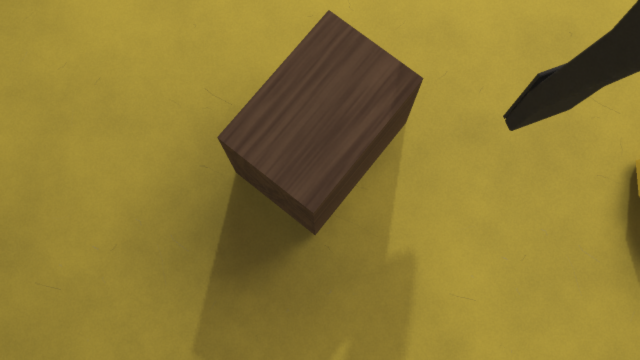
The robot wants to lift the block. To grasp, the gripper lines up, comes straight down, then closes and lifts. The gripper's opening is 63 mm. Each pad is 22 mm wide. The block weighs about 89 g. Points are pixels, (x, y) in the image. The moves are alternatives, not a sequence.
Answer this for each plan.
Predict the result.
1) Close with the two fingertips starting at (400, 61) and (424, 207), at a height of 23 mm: It slips out as the fingers close.
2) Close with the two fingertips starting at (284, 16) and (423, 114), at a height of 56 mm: The fingers miss it, and close on air.
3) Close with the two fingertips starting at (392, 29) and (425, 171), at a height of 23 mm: A finger catches its edge, and pushes it aside.
